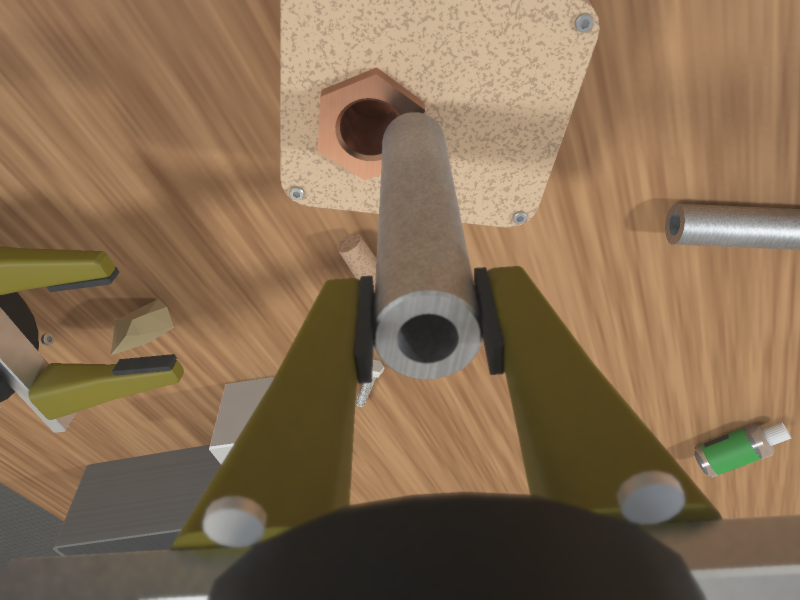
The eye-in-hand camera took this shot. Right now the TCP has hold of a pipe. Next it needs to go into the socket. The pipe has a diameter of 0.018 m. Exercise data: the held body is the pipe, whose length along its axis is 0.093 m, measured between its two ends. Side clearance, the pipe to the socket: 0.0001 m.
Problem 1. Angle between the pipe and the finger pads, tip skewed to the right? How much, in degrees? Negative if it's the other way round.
0.0
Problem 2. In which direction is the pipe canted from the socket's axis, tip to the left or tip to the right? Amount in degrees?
Right, 0.1°
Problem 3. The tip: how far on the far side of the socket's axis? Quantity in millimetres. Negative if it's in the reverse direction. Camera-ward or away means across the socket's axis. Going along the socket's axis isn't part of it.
-1
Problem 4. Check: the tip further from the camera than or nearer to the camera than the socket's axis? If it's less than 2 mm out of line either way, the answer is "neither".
neither
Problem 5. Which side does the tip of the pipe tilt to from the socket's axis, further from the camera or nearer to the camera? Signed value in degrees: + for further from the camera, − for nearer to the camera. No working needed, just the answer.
10.7
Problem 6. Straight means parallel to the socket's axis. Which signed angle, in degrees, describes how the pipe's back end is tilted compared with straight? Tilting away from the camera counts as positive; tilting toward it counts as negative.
-10.7°
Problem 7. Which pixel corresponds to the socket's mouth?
(370, 130)
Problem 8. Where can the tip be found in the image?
(413, 143)
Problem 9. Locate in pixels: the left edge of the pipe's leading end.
(382, 143)
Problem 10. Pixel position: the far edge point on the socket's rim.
(370, 157)
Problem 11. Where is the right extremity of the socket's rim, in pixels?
(400, 131)
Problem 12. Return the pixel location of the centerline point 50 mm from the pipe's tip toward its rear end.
(419, 220)
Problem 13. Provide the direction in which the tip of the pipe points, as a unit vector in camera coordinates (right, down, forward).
[-0.01, -0.55, 0.84]
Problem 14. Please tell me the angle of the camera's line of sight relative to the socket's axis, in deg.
28.9°
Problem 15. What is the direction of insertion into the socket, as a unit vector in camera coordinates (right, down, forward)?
[0.00, -0.69, 0.72]
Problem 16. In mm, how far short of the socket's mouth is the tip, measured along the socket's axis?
9 mm
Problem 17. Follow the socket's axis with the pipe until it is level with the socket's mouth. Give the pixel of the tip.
(413, 127)
